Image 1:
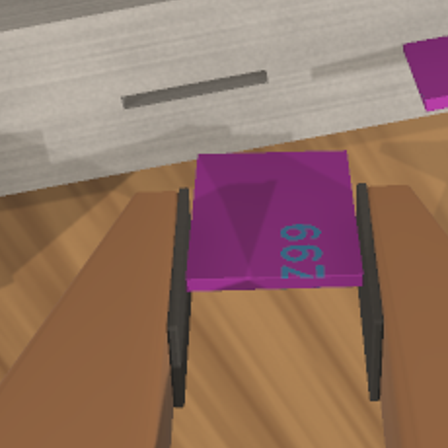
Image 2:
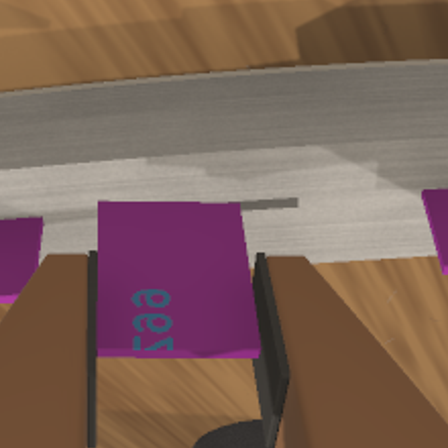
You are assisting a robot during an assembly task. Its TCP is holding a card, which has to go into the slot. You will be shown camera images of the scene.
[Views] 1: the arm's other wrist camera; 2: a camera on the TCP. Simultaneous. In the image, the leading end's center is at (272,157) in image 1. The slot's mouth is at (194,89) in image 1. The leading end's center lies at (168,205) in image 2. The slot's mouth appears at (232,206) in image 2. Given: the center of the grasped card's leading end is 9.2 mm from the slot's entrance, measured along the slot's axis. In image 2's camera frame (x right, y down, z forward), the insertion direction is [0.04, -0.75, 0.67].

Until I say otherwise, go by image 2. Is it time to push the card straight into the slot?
Not yet. Tilt the card's rear end 3° left, pivoting on its leading end. Twist it 9° counterclockwise, as seen from its rear end. Shift the card 11.2 mm right and 9.4 mm away from the camera. Then push it straight in.
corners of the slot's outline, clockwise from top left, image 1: (120,96), (265,69), (268,82), (123,109)
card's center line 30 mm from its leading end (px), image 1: (274,274)
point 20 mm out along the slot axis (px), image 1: (193,153)
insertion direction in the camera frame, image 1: [-0.09, -0.40, 0.91]
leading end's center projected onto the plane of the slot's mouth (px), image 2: (168,170)
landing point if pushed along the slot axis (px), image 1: (269,128)
